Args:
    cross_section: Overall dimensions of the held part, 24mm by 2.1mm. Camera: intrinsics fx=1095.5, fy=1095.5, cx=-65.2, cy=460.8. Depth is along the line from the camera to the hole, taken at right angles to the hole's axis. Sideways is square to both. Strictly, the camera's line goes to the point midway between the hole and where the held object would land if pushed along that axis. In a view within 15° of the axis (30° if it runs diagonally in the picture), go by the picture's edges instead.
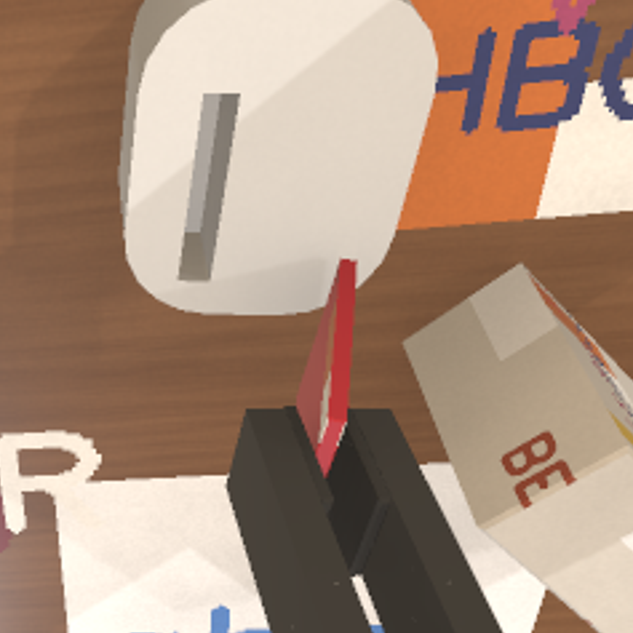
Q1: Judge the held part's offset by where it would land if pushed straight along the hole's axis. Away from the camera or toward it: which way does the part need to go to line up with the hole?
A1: toward

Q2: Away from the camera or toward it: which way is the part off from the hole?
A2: away

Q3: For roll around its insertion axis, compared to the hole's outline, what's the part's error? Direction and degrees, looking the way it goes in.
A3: Clockwise 2.4°

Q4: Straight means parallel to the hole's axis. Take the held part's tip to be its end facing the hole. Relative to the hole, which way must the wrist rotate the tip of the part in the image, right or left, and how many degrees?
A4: Left, 12.9 degrees

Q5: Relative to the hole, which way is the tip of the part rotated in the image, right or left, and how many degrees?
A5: Right, 12.9 degrees

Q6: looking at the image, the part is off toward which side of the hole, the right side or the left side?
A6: the right side

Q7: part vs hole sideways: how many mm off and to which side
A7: 10 mm, right

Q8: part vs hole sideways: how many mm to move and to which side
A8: 10 mm, left
